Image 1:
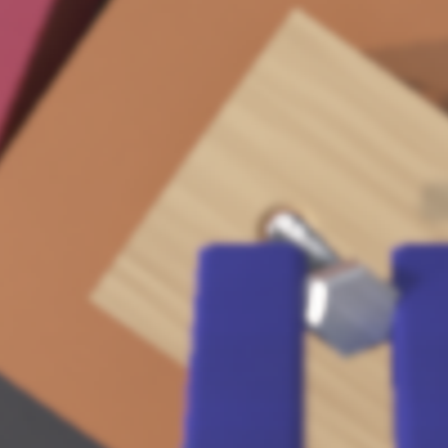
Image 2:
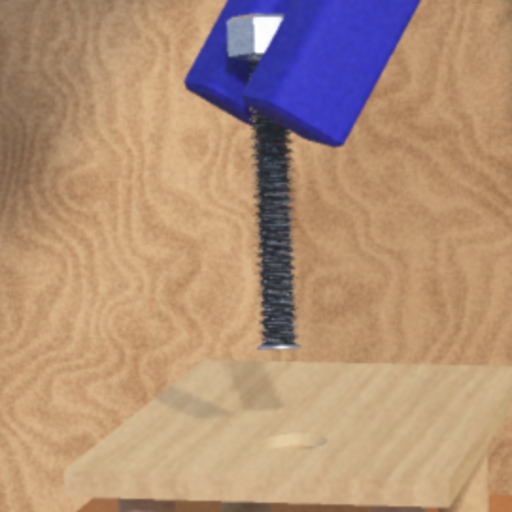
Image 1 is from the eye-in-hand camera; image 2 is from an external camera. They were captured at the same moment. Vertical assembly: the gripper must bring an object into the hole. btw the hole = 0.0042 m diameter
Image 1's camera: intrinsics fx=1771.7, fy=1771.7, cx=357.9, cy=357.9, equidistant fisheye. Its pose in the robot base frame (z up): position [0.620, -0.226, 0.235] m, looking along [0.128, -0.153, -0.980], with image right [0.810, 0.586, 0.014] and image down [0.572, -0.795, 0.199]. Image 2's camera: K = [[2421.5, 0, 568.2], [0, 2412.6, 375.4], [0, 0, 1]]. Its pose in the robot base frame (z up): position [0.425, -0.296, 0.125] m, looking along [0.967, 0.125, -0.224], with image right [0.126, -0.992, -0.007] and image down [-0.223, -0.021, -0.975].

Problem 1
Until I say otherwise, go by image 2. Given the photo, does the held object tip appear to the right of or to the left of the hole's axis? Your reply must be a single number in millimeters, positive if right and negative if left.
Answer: -1

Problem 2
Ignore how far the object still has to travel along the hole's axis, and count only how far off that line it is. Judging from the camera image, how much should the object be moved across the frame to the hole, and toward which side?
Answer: 1 mm toward the right

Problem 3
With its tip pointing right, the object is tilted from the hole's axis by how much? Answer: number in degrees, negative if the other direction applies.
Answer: 0

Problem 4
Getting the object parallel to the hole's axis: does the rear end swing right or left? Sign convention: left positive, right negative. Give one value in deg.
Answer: 0

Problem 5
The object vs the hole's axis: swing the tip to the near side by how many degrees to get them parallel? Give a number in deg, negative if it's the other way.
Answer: -12

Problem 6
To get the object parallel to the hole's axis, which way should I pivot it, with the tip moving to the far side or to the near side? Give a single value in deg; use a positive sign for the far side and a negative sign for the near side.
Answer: +12
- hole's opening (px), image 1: (286, 232)
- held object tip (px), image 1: (289, 234)
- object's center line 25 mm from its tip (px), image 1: (344, 300)
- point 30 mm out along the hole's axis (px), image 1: (276, 282)
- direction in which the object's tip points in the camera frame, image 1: [-0.20, -0.27, 0.94]
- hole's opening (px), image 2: (294, 442)
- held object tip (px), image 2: (279, 349)
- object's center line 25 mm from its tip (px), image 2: (269, 66)
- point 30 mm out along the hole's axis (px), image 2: (282, 106)
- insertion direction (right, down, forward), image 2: [0.01, 0.97, 0.22]
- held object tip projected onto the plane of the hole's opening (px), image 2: (282, 442)
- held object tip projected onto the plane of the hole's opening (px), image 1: (291, 222)
